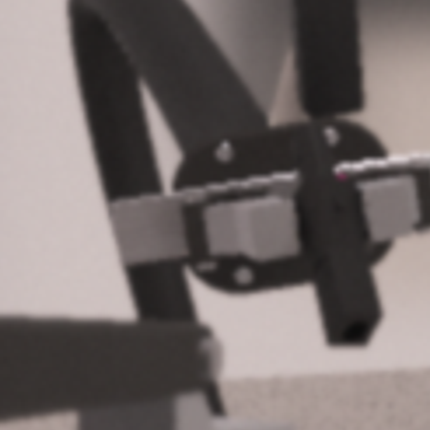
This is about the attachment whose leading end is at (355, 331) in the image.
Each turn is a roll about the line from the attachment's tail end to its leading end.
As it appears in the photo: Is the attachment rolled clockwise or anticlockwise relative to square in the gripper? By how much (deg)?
clockwise, 18°
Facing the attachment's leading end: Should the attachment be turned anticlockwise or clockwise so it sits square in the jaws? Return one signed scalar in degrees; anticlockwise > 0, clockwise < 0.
+18
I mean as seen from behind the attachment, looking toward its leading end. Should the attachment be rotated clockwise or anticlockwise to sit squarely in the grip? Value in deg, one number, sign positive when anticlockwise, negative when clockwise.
-18
